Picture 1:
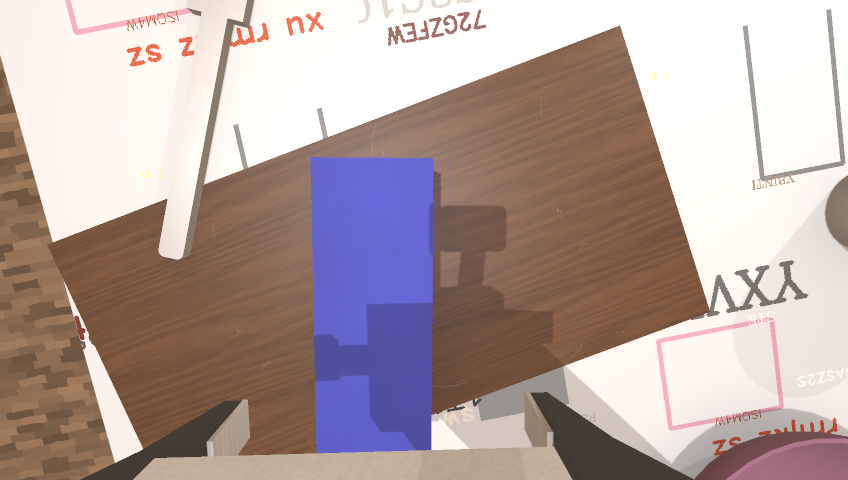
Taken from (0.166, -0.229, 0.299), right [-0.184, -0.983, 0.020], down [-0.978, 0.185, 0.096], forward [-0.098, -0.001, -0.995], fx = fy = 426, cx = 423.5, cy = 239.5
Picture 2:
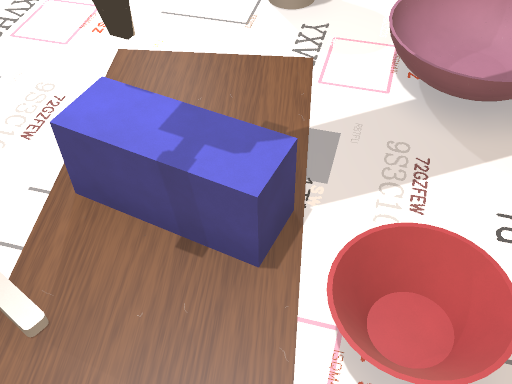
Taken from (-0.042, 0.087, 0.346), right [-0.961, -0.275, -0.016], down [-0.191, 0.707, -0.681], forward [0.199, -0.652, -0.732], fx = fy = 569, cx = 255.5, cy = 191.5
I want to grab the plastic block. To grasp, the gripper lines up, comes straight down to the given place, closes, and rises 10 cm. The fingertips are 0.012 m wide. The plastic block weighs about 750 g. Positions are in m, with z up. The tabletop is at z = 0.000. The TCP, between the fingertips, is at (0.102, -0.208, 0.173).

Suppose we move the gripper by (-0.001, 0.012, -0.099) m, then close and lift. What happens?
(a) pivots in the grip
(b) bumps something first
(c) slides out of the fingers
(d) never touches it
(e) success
e

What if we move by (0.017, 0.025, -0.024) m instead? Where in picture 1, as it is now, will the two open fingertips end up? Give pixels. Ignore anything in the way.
(197, 352) and (433, 346)

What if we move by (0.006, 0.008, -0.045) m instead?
(269, 352) and (475, 347)

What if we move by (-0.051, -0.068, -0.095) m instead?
(462, 393) and (618, 389)

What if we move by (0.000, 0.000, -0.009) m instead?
(260, 403) and (517, 396)

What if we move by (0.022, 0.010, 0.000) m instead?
(201, 356) and (481, 349)

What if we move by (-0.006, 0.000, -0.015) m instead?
(270, 411) and (515, 404)

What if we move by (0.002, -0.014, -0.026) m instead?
(312, 368) and (541, 362)

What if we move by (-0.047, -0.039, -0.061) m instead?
(405, 429) and (588, 424)
